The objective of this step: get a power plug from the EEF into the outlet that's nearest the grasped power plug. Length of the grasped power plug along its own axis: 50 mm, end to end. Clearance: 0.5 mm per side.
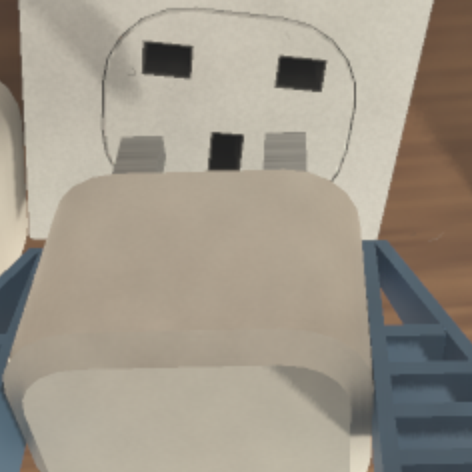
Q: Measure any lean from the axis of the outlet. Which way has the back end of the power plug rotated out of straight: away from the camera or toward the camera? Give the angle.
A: Away from the camera, 8°
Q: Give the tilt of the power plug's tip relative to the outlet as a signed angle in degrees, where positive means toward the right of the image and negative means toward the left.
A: +4°
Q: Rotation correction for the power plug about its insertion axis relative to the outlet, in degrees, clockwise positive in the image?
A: +10
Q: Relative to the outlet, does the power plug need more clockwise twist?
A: Yes.
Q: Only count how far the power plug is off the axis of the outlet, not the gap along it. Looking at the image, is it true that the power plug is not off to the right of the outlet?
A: Yes
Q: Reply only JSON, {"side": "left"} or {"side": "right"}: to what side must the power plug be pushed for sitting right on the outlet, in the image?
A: {"side": "right"}
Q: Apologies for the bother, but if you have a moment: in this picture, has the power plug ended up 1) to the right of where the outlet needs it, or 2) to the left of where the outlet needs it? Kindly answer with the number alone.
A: 2
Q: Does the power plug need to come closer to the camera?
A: Yes.
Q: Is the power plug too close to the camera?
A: No.
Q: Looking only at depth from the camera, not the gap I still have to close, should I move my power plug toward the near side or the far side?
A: Toward the near side.
